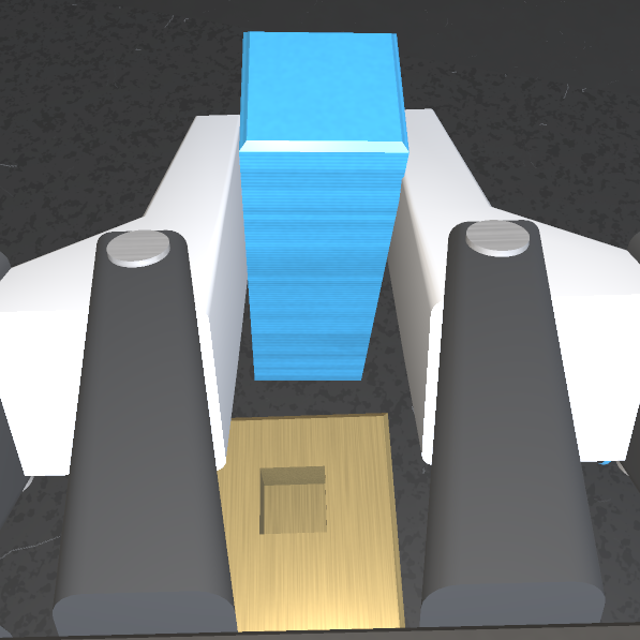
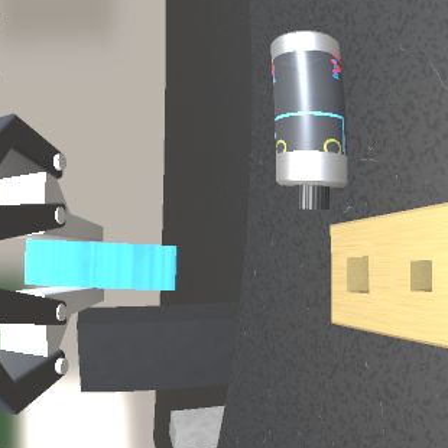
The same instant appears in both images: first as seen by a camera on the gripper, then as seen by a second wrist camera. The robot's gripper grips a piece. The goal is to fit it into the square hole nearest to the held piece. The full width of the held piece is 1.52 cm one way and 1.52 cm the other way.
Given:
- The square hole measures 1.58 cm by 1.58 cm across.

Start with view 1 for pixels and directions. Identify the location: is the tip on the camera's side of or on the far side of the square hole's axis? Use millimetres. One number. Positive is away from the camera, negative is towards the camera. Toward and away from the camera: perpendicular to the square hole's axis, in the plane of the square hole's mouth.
-0.6
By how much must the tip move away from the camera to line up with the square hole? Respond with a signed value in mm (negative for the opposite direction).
0.6
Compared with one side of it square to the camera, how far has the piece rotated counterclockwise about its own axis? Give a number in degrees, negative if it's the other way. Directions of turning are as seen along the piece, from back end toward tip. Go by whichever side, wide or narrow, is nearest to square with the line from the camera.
4
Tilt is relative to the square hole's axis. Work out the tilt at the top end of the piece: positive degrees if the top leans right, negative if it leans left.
+3°
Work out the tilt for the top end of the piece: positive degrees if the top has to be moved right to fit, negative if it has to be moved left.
-3°
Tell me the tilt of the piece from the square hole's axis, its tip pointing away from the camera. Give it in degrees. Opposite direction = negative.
1
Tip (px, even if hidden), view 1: (307, 335)
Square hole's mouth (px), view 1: (292, 499)
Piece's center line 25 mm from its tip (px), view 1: (312, 242)
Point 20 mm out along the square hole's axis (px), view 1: (288, 472)
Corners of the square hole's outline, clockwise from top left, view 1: (260, 468), (324, 465), (327, 532), (259, 534)
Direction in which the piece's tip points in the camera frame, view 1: [-0.03, 0.52, 0.85]
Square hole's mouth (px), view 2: (357, 275)
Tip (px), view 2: (172, 268)
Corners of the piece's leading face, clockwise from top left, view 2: (169, 249), (177, 248), (176, 288), (168, 285)
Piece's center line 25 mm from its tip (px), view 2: (103, 265)
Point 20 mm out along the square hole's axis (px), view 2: (322, 277)
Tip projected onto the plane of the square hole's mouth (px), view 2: (357, 262)
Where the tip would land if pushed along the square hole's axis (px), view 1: (316, 499)
